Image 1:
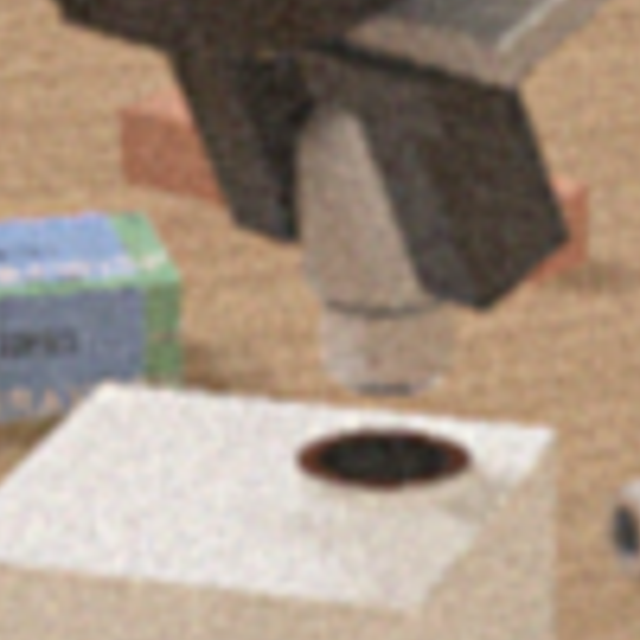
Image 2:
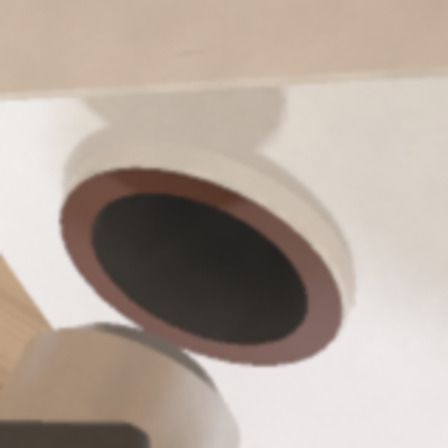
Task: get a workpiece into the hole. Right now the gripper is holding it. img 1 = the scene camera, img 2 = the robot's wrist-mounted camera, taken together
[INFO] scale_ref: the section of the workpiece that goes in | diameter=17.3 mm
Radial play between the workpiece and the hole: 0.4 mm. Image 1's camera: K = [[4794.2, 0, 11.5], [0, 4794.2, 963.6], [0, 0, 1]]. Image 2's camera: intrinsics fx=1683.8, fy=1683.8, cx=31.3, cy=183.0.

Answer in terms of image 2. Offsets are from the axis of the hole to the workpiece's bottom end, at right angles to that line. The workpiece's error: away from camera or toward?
Toward the camera.
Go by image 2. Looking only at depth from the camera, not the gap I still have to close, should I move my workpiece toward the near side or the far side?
Toward the far side.
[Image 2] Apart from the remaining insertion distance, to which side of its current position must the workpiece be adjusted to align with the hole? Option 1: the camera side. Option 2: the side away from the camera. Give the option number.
2
